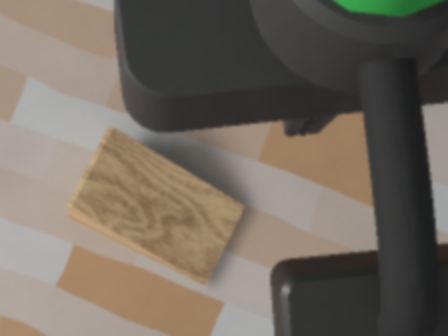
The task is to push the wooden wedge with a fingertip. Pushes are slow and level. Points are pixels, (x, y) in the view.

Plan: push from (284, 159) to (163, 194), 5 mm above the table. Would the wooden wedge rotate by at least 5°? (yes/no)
yes
